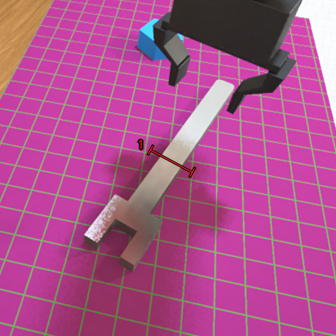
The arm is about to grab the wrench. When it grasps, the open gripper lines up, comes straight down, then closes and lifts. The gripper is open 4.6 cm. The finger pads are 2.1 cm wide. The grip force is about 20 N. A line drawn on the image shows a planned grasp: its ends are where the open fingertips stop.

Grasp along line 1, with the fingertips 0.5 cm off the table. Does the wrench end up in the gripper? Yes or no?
Yes
